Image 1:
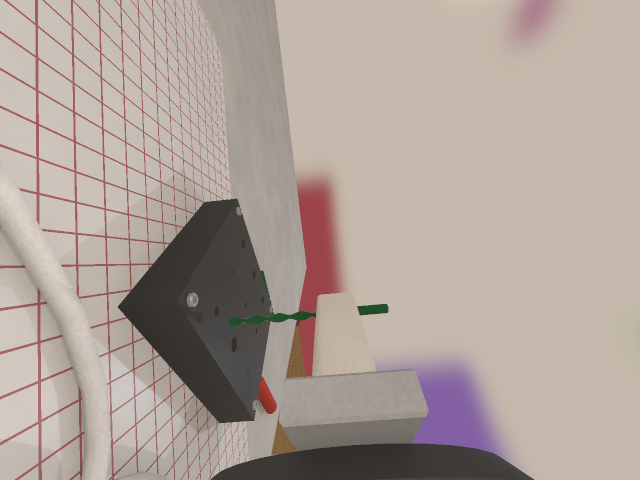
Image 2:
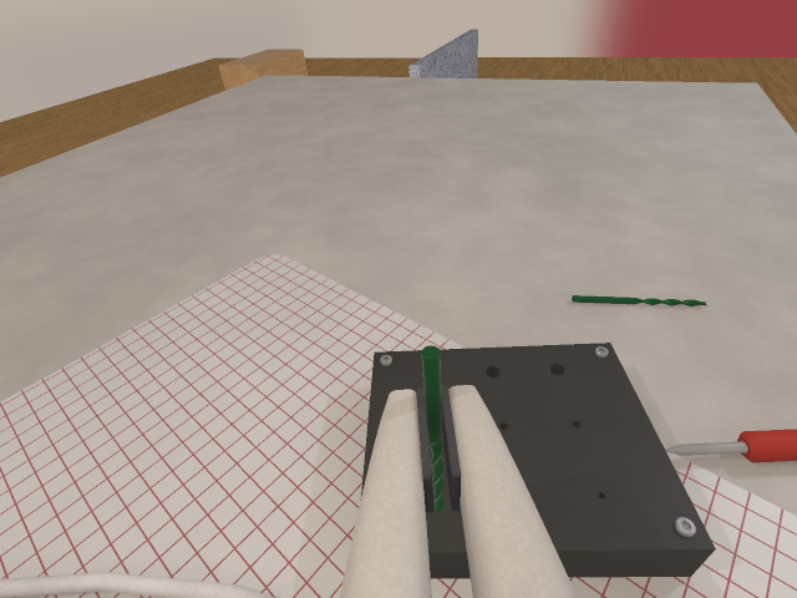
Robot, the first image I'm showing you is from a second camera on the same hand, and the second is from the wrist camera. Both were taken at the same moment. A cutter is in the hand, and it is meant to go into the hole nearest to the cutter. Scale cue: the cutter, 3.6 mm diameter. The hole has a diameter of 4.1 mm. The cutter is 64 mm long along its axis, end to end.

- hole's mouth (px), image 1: (216, 311)
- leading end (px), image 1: (230, 321)
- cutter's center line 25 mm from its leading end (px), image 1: (291, 316)
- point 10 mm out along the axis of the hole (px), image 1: (239, 309)
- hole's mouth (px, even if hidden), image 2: (435, 499)
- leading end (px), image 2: (437, 506)
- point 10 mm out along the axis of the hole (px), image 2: (434, 482)
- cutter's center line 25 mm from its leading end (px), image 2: (435, 459)
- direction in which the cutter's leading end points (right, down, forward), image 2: [0.07, 0.78, 0.62]
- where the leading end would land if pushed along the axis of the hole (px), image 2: (438, 518)
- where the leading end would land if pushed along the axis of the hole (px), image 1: (212, 323)
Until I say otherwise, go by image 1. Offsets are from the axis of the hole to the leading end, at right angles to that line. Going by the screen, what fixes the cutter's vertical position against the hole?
Bring it higher
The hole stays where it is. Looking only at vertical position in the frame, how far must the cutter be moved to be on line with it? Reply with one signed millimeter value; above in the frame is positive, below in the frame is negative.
+4.8 mm
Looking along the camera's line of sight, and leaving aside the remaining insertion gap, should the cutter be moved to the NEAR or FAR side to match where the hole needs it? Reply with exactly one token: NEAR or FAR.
FAR
